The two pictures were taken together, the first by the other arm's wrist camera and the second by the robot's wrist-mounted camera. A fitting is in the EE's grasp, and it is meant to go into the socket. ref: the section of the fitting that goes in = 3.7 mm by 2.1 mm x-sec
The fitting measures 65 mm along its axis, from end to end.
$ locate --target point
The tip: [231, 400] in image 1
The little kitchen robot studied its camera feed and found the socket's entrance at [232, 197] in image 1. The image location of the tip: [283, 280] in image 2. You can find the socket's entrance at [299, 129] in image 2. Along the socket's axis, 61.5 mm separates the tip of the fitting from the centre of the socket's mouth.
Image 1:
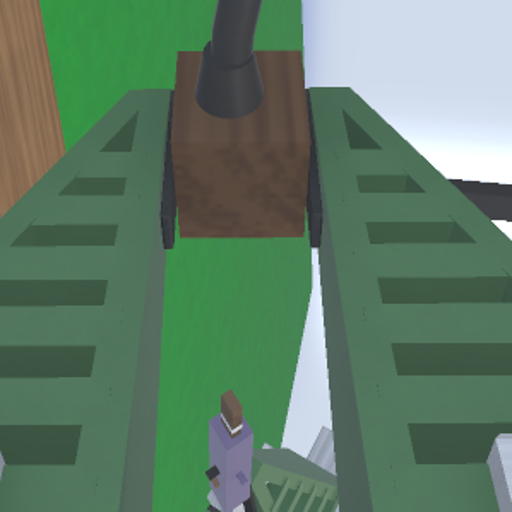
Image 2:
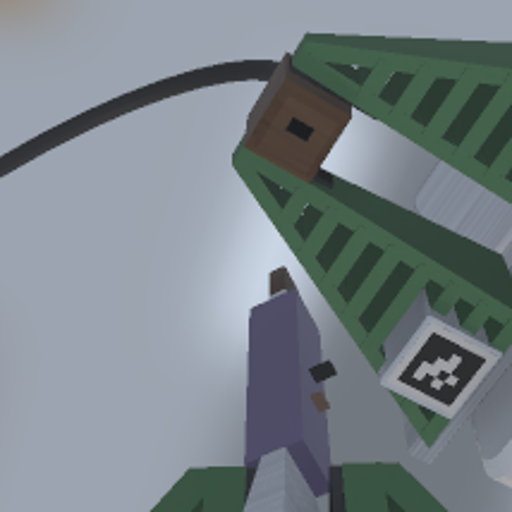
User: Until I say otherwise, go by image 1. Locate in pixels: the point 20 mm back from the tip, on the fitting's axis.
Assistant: [230, 450]
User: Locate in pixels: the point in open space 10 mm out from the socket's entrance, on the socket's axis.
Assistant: [233, 243]
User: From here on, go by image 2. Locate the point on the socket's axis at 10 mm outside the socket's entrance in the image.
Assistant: [300, 149]
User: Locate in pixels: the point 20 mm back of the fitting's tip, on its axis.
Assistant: [286, 365]
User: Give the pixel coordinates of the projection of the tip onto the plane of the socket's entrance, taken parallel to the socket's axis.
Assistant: [288, 116]
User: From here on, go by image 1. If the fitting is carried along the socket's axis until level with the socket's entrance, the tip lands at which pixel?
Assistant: [224, 178]
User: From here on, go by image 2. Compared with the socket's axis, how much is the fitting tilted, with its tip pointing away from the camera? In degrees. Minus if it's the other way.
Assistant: 1.0
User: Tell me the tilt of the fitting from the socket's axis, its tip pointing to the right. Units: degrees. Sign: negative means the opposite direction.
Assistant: -1.4
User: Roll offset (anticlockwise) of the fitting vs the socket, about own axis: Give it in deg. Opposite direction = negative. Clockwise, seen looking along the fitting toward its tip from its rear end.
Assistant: -33.0
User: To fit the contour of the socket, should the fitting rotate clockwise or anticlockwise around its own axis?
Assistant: Anticlockwise
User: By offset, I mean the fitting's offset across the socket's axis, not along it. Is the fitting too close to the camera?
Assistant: Yes.
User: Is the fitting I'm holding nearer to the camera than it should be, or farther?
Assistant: It's nearer than it should be.
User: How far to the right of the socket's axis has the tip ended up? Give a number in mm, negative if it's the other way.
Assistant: -2.0
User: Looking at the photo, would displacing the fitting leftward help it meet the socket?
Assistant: No
